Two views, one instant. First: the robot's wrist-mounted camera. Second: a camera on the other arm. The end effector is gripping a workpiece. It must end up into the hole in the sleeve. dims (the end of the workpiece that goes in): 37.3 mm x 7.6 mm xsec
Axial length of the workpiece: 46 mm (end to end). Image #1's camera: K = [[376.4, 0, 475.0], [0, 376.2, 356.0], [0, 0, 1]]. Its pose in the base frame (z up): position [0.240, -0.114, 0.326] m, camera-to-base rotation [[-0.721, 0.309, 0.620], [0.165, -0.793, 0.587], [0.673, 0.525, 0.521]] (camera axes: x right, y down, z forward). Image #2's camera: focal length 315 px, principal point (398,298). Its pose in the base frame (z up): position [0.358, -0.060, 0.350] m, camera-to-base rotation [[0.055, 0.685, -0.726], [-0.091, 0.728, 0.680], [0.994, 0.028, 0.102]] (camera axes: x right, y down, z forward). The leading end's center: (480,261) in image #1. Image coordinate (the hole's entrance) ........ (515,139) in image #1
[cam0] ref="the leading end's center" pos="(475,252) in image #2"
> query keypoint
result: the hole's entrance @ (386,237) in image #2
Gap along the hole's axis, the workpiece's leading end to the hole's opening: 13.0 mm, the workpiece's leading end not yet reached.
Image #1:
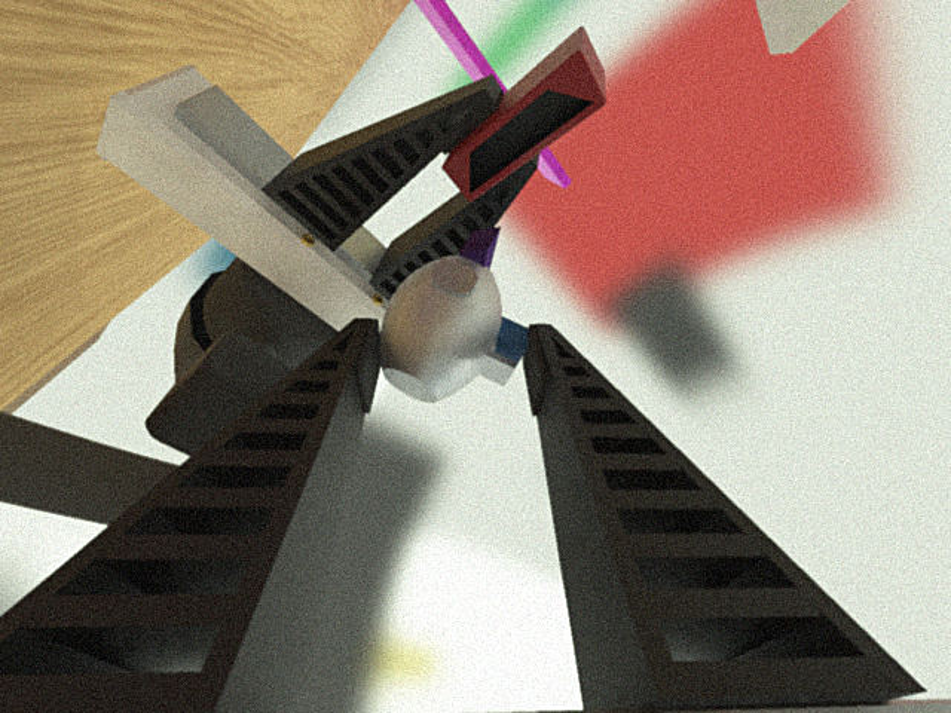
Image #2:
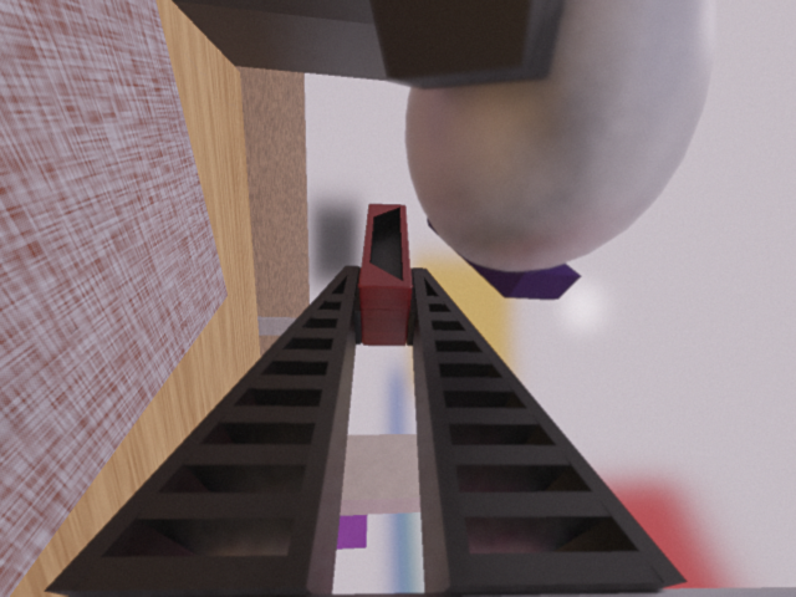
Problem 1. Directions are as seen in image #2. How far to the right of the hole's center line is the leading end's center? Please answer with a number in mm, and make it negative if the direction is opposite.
+22.6

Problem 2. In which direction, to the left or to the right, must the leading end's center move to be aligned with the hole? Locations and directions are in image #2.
left

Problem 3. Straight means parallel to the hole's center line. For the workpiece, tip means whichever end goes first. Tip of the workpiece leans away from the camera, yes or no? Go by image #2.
Yes

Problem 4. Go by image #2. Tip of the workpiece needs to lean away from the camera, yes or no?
No

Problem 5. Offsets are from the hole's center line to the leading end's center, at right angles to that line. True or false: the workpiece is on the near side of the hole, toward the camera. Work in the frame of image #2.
True

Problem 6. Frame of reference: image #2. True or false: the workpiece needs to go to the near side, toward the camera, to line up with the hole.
False

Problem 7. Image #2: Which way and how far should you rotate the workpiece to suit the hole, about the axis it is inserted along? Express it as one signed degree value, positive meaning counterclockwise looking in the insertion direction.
-38°

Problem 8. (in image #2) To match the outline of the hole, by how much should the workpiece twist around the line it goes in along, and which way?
Clockwise, 38°.
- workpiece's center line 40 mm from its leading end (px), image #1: (420,368)
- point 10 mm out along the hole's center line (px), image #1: (510,155)
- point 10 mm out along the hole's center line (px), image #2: (387,207)
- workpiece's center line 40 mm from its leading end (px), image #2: (573,20)
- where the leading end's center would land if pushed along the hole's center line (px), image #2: (464,295)
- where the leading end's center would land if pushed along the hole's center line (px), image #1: (487,237)

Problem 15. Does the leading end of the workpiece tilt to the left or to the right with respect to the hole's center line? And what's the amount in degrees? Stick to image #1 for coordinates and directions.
right, 10°

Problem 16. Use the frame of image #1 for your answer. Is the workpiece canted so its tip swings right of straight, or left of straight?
Right
